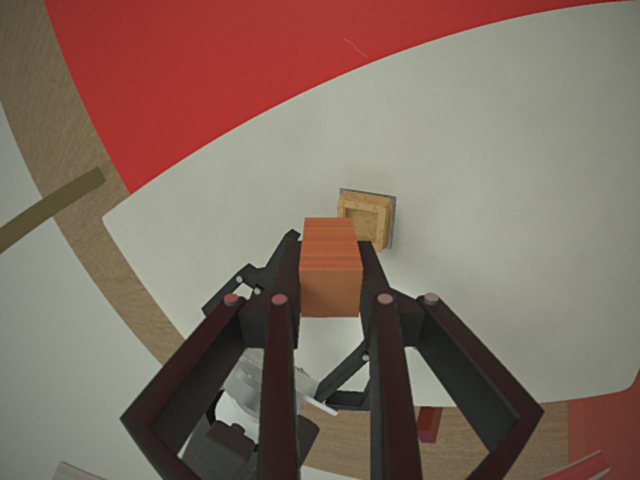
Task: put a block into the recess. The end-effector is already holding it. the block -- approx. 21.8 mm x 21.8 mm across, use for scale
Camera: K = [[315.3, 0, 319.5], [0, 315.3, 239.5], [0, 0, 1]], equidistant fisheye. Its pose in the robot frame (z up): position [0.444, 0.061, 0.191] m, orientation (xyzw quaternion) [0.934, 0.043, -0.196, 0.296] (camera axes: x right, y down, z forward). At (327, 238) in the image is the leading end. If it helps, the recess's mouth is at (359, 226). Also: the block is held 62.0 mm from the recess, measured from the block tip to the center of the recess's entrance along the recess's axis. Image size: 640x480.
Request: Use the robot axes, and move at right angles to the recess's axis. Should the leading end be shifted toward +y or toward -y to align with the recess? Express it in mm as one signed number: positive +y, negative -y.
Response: -21
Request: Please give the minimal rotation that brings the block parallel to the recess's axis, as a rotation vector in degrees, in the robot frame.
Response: [1, -23, 3]
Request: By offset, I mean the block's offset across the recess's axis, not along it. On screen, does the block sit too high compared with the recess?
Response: Yes
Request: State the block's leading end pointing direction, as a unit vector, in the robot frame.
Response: [-0.39, -0.13, -0.91]
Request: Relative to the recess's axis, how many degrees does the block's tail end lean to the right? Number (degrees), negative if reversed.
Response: 23
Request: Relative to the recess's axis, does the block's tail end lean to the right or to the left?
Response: right
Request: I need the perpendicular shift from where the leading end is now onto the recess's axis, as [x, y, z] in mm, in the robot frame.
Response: [-0.9, -20.7, 2.7]
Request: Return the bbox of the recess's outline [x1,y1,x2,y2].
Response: [343, 208, 377, 244]
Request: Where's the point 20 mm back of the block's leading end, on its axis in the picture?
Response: (328, 259)
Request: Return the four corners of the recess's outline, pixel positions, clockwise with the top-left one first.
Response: (344, 208), (377, 214), (374, 244), (343, 238)
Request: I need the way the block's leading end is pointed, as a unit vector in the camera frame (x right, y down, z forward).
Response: [0.00, -0.46, 0.89]
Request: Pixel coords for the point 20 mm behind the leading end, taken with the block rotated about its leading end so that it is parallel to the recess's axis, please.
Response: (310, 257)
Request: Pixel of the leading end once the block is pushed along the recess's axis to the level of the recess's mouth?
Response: (363, 198)
